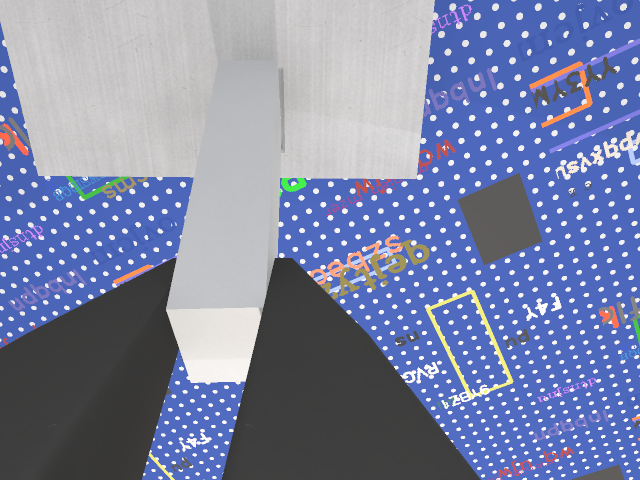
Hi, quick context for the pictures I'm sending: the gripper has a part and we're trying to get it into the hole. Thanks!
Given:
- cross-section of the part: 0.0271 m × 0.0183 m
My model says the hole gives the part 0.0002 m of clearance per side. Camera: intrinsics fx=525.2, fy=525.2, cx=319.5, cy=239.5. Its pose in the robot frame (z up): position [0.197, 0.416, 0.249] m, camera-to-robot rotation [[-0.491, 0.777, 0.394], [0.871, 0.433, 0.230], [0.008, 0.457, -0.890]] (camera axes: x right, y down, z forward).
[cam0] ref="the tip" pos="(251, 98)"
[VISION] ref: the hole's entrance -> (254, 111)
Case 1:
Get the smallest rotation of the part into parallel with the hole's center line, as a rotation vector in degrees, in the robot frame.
[10, -16, 0]
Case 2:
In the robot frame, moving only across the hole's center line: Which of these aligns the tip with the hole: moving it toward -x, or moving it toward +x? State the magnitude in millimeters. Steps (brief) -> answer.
Move to the right ≈ -0.2 mm, along [-0.49, 0.87, 0.00]
Move toward the bottom of the picture ≈ 5.9 mm, along [0.87, 0.49, 0.00]
x: -0.2 × -0.49 + 5.9 × 0.87 = 5.2 mm
Answer: +x, 5.2 mm
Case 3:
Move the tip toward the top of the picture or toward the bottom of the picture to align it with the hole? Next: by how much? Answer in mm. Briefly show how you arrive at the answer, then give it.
Tip at (251, 98), hole at (254, 111)
Gap along the axis ≈ 7.1 mm
Pushed straight in, it lands at (254, 94)
Its miss has a component of 17.3 px toward the top of the picture
Scale that way ≈ 2.94 px/mm
Offset = 17.3 / 2.94 = 5.9 mm
Answer: Down, 5.9 mm
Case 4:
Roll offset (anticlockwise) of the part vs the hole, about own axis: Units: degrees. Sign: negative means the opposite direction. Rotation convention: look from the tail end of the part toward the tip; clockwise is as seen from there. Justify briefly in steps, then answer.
Across its tip, its midline runs from (224, 99) to (279, 98)
Matched to the hole, that would run from (224, 98) to (279, 98)
So it's rolled about 1° anticlockwise
Answer: 1
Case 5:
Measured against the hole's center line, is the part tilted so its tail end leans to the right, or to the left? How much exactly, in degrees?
Right, 1°
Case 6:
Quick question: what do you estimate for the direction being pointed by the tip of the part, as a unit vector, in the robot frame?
[-0.27, -0.18, -0.95]
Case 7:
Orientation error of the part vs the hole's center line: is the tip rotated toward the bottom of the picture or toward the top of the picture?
Up
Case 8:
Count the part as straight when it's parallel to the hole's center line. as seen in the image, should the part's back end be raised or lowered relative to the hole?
it should be raised.
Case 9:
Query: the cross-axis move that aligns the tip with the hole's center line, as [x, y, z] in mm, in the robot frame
[5.2, 2.7, 0.0]
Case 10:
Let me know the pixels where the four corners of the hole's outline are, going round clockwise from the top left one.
(224, 70), (280, 70), (282, 150), (230, 149)
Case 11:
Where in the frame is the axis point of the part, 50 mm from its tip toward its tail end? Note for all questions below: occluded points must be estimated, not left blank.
(240, 199)
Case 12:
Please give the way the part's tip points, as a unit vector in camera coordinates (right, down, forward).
[-0.03, -0.72, 0.69]
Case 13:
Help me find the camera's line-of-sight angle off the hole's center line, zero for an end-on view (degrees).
15°
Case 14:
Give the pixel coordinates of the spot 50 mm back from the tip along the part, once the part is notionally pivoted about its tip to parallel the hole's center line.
(230, 143)
